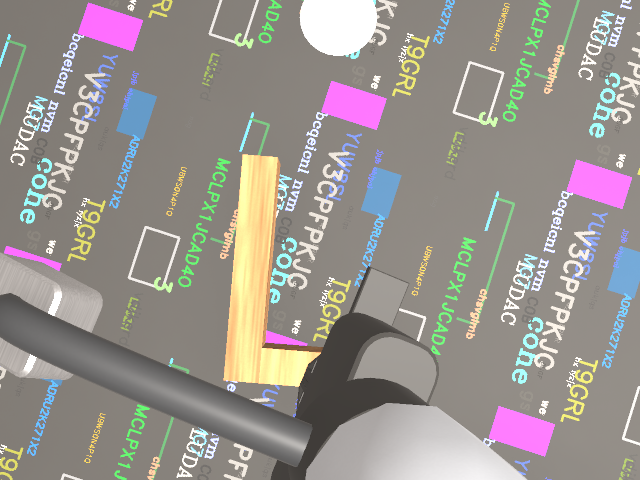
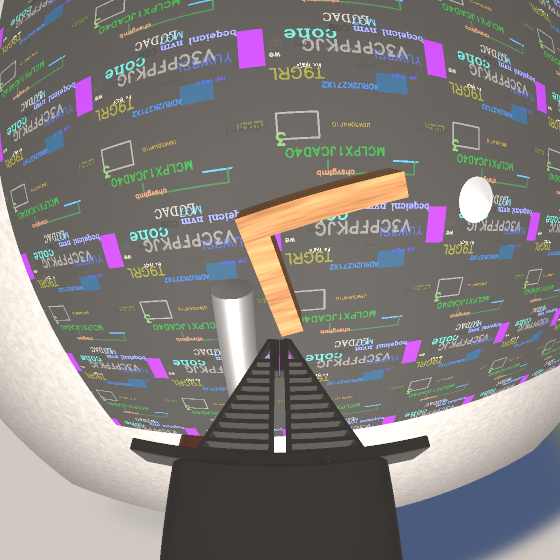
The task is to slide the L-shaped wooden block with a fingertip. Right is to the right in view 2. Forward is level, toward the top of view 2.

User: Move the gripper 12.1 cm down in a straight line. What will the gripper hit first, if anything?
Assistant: The L-shaped wooden block
